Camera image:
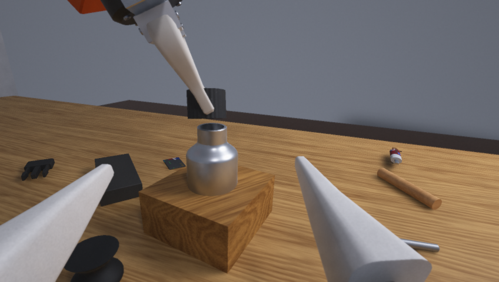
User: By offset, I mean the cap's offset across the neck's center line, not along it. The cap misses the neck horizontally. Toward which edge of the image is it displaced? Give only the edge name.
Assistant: left
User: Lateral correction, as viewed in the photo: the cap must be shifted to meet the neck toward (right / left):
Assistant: Right
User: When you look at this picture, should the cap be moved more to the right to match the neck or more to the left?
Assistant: right
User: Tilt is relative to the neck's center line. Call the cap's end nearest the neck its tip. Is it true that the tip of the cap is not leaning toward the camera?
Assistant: No
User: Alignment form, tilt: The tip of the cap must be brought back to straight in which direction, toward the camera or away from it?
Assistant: The tip must be brought back 15° away from the camera.
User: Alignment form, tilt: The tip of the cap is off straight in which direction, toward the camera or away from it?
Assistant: The tip is off straight by 15° toward the camera.
